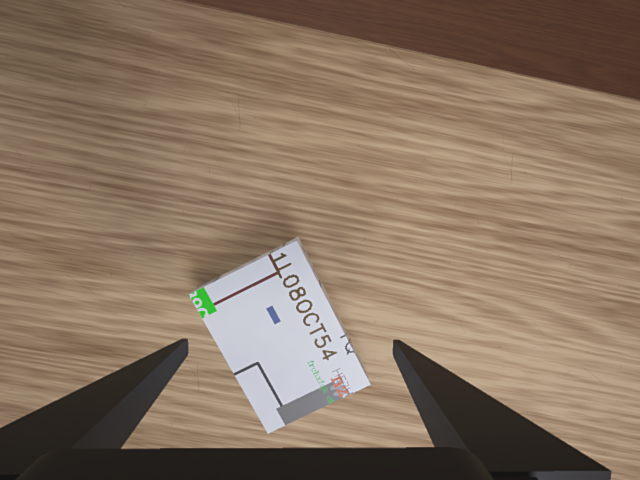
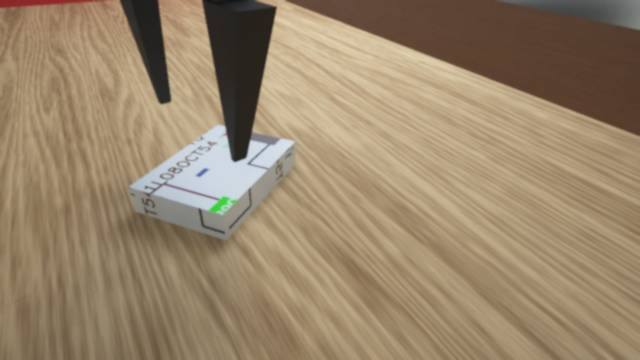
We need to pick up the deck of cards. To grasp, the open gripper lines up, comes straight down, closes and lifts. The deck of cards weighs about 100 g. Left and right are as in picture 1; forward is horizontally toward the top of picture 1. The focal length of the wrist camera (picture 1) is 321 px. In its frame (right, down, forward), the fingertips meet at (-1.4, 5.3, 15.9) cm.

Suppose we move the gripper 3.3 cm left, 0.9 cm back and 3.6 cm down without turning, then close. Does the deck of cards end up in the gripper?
No

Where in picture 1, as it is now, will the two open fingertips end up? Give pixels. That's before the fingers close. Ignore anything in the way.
(157, 334) and (324, 334)

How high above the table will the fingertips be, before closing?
0.9 cm

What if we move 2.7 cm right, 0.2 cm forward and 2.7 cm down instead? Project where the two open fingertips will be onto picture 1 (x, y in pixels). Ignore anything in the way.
(254, 321) and (428, 322)
